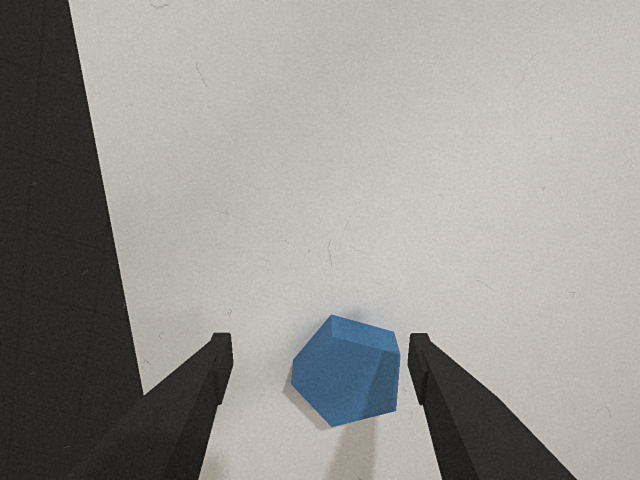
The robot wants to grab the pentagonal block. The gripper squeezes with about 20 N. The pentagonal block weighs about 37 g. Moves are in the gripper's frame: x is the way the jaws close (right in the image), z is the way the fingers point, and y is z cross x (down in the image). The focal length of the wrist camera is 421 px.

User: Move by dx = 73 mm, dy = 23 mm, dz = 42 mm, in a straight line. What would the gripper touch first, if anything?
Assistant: The pentagonal block
